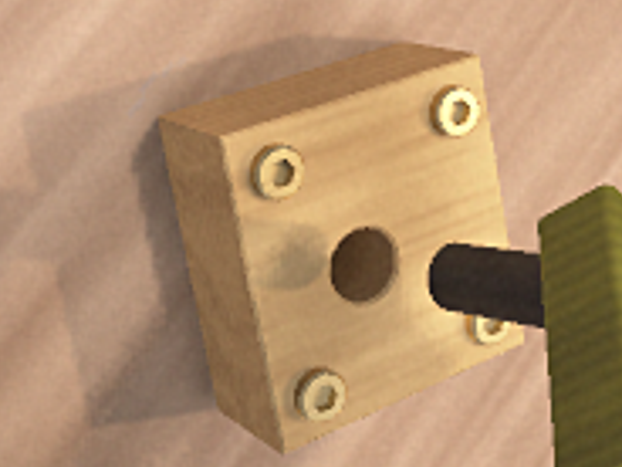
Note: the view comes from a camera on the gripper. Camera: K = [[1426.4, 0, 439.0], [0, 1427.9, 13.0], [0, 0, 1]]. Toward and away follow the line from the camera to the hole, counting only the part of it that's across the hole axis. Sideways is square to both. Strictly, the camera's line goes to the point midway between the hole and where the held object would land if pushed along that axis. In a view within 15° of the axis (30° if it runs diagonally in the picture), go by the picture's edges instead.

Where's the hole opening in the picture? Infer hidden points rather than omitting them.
(364, 265)
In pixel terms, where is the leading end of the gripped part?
(450, 276)
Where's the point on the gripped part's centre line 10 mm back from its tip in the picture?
(511, 285)
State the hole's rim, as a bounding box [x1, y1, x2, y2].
[331, 228, 396, 303]
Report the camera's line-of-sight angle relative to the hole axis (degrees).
34 degrees
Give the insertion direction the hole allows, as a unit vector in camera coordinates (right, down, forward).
[-0.56, -0.08, 0.83]
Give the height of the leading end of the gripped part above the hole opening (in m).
0.0125 m
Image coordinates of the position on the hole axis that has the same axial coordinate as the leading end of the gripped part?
(423, 291)
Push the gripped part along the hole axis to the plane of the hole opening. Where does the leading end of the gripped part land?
(390, 252)
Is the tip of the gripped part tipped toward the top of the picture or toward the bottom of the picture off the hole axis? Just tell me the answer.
down
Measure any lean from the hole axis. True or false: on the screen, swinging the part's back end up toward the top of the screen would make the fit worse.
True
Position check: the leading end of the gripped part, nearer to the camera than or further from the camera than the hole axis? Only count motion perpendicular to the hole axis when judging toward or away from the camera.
further
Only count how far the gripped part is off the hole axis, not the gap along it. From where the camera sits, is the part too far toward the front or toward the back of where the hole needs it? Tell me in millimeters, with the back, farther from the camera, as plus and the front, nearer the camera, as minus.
+2.7 mm
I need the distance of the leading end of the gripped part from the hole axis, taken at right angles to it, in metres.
0.0038 m
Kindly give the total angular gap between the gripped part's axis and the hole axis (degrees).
8 degrees
